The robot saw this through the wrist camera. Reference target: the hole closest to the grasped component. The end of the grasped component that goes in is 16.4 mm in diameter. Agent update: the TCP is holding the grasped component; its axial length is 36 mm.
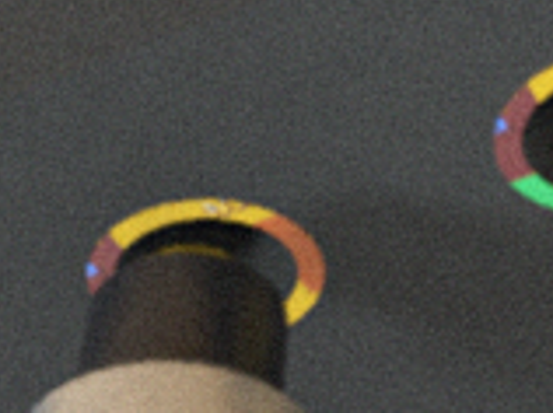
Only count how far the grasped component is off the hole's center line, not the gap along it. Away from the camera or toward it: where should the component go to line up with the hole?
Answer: Away from it
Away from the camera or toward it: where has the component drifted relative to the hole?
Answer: Toward it
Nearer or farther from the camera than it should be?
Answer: nearer
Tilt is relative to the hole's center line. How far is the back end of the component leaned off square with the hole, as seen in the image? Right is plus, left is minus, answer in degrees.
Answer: -2°
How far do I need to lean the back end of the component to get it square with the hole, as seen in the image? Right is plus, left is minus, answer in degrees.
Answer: 2°
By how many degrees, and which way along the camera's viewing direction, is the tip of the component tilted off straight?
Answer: 2° away from the camera
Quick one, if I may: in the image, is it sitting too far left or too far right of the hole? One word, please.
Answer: left
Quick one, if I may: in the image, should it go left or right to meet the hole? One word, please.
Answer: right
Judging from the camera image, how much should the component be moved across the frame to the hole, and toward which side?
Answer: 1.2 mm toward the right
